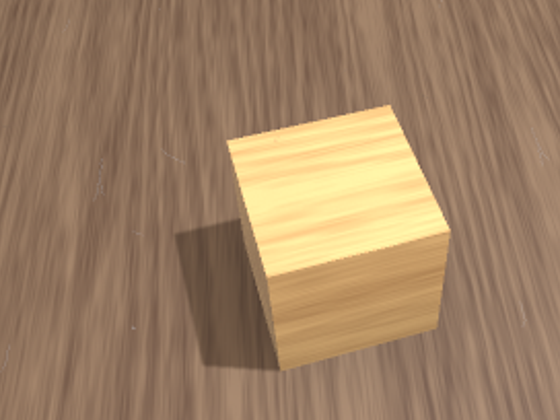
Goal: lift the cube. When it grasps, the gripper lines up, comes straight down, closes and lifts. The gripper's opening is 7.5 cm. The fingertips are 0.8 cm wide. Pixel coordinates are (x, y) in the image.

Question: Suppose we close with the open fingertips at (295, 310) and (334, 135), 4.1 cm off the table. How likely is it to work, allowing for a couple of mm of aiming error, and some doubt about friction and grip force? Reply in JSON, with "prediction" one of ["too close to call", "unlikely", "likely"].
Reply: {"prediction": "too close to call"}
